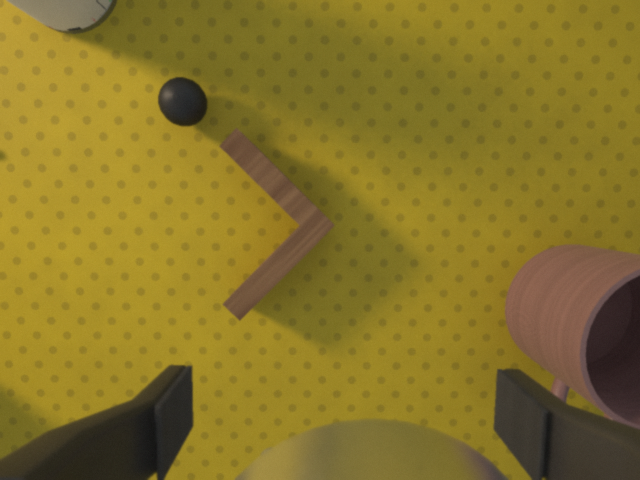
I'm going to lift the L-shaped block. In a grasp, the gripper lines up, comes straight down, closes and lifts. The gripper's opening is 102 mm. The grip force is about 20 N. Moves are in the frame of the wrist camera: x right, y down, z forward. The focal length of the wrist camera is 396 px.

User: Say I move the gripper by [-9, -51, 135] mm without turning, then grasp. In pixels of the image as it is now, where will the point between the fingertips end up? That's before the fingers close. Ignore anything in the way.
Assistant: [318, 243]

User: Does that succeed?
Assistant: Yes.

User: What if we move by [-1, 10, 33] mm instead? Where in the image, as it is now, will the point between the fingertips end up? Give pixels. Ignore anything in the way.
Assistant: [338, 389]

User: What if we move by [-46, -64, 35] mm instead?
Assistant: [232, 214]

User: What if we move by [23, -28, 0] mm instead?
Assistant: [413, 313]

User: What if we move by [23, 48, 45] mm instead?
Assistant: [389, 463]
